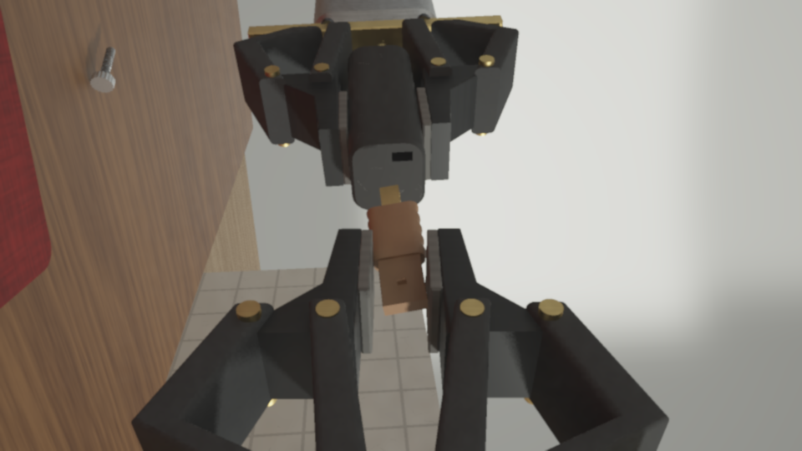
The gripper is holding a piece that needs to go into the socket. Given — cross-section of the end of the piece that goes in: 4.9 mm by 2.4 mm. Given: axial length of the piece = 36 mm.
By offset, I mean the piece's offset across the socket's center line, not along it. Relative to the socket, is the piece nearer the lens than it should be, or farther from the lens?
Farther
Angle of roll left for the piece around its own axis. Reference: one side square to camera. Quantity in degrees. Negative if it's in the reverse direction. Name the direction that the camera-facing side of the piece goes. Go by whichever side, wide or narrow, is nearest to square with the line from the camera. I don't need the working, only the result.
+3
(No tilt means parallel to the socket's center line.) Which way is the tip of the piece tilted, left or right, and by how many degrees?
Left, 2 degrees
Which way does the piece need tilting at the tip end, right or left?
Right
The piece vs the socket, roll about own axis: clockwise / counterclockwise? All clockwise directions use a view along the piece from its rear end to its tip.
Counterclockwise
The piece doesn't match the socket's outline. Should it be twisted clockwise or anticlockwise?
clockwise
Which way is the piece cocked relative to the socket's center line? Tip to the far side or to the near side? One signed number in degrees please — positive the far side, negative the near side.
-8
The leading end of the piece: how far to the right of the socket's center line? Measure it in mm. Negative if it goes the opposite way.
-4
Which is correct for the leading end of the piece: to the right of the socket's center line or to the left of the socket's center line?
Left
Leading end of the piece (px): (389, 189)
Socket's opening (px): (402, 156)
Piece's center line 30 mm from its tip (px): (402, 284)
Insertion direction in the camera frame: [-0.07, -0.67, 0.74]
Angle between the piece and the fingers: 14°
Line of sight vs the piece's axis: 47°
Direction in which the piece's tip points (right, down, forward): [-0.11, -0.76, 0.64]
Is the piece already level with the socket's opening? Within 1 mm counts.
No
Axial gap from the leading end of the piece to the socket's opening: 10 mm
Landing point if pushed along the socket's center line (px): (387, 167)
